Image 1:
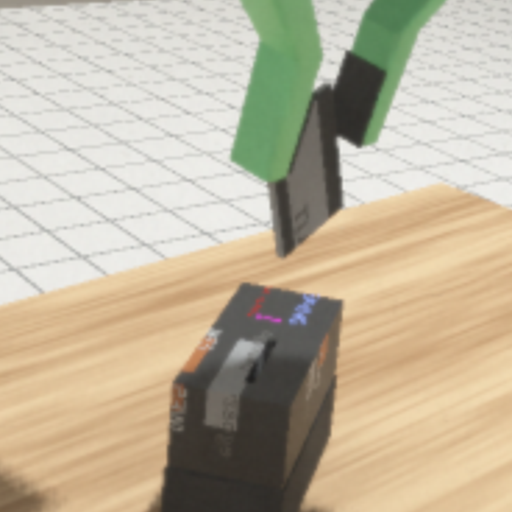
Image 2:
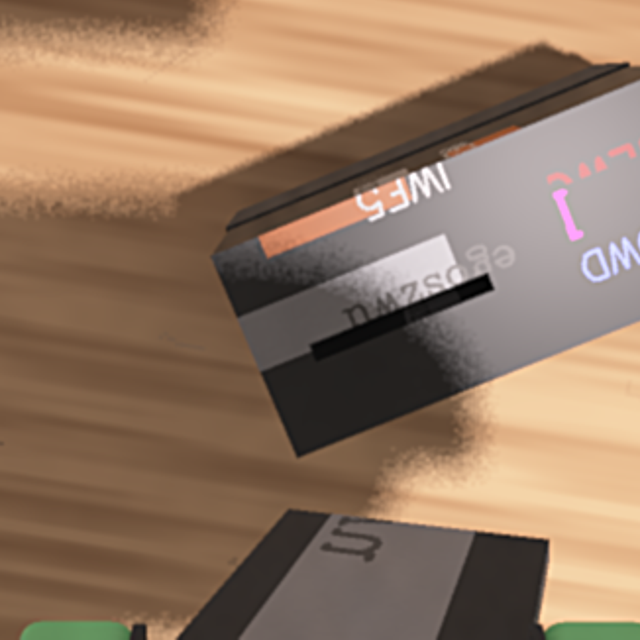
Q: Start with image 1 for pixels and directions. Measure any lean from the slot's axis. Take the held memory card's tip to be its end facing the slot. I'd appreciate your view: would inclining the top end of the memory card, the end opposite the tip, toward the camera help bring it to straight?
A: No
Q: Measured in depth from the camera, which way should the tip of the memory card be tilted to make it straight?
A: Toward the camera
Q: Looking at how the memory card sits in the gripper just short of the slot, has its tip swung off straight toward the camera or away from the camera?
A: Its tip has swung 12° away from the camera.
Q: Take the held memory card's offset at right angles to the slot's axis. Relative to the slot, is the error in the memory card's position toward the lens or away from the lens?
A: Toward the lens
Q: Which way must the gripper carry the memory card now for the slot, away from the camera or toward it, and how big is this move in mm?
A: Away from the camera, 7.0 mm.
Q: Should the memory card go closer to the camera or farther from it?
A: Farther
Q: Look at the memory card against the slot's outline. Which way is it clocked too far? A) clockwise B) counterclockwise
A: A
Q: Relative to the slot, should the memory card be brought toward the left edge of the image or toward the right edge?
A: It should be brought toward the left edge.
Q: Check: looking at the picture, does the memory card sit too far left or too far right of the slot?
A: Too far right
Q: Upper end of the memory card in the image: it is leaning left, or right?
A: left
